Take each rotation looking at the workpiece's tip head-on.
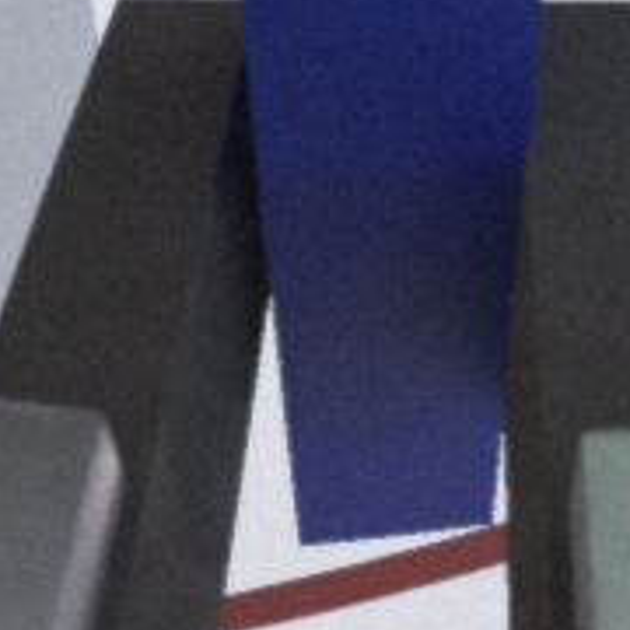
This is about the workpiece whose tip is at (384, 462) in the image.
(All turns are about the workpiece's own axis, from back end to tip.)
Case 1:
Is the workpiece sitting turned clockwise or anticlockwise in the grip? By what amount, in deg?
clockwise, 10 deg
